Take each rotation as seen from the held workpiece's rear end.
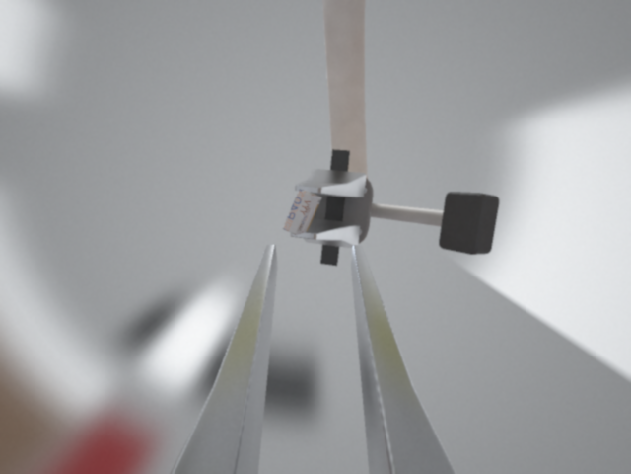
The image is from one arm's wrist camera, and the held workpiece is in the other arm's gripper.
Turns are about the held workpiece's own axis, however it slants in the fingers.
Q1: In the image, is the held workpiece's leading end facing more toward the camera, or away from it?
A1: toward

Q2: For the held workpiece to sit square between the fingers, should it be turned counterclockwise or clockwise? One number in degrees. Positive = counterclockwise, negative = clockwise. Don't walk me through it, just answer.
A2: -18
